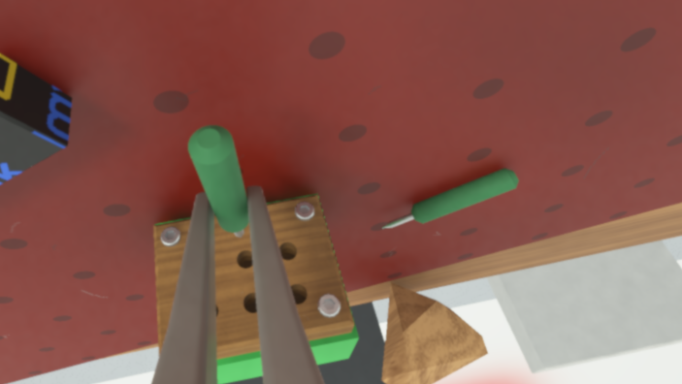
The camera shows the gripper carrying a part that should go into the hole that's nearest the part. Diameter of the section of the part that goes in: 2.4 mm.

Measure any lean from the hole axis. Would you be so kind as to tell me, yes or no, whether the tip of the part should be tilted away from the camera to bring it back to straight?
No
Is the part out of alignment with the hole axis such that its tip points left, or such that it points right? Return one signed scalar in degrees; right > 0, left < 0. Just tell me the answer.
1
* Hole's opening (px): (246,259)
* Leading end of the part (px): (240,236)
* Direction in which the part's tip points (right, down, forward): [0.09, 0.54, 0.84]
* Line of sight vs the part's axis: 19°
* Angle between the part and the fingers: 65°
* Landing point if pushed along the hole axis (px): (246,261)
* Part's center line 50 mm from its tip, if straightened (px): (212,122)
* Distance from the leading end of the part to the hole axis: 1 mm
